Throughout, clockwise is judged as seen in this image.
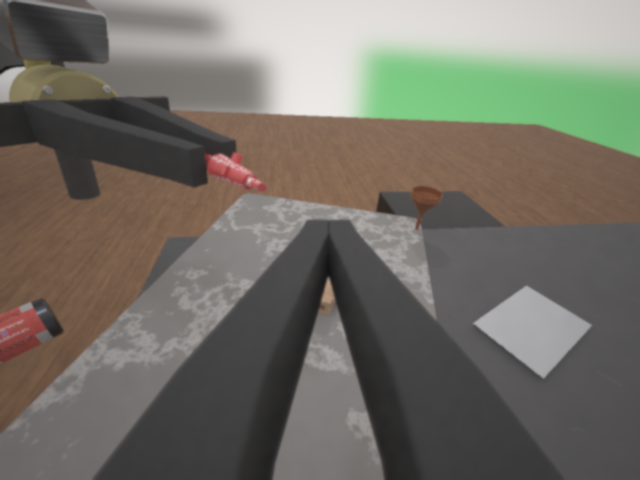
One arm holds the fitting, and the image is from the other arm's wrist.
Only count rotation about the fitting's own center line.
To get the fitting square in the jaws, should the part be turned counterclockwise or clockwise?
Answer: Counterclockwise

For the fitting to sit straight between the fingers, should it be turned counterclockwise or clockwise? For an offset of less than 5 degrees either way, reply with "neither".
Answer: Counterclockwise
